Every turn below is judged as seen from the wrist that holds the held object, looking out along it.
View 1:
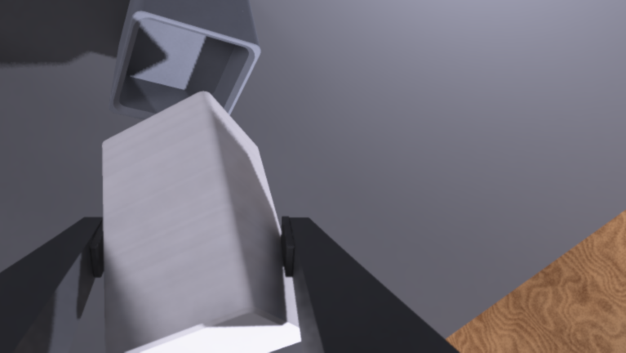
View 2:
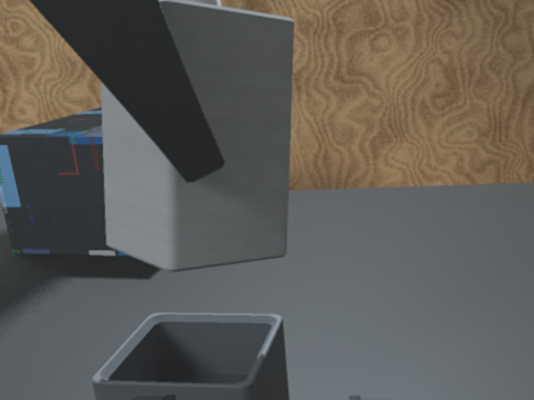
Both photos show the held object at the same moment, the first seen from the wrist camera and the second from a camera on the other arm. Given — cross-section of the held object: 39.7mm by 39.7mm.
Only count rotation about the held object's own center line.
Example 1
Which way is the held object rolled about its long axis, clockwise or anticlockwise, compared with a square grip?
Anticlockwise
